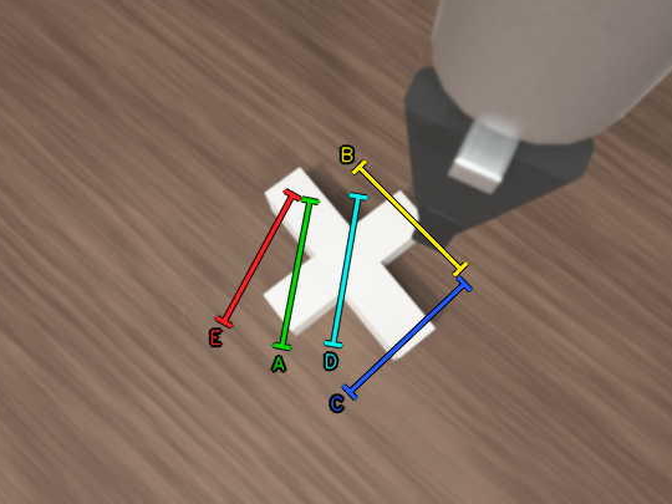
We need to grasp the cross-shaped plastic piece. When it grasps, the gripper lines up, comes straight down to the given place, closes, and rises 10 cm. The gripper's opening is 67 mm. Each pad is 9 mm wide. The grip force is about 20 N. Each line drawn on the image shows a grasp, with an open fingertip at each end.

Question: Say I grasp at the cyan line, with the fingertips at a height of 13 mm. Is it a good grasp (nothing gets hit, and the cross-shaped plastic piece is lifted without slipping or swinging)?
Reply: Yes
